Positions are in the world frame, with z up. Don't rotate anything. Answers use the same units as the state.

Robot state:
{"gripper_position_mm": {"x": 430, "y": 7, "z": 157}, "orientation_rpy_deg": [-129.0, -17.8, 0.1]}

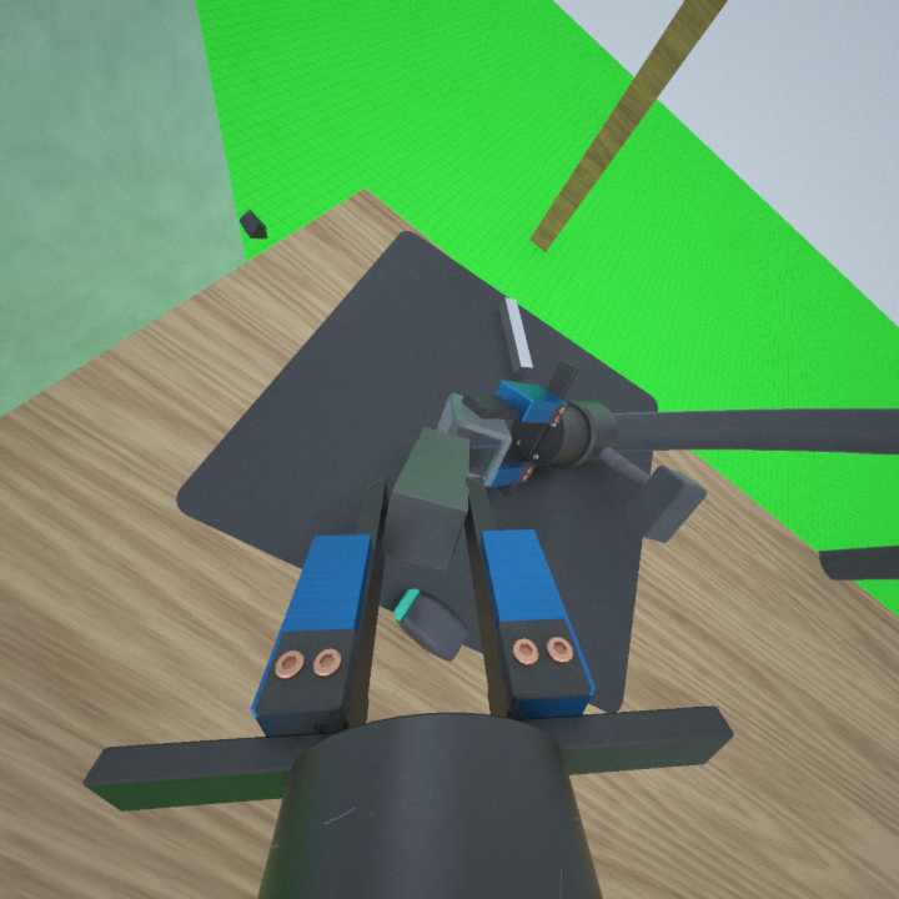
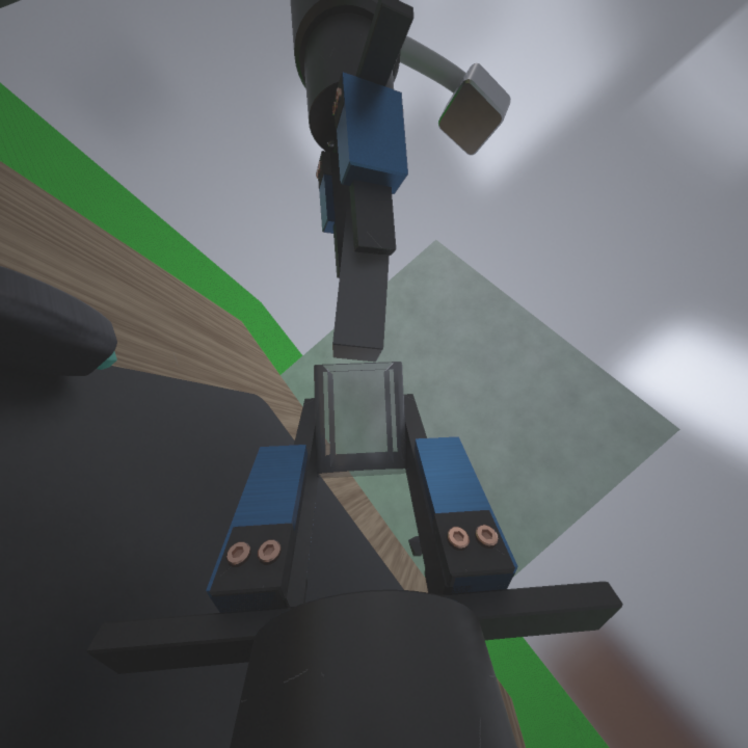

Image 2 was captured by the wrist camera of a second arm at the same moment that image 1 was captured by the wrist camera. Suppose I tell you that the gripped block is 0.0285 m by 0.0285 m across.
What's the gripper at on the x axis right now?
430 mm
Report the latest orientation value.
[-129.0, -17.8, 0.1]
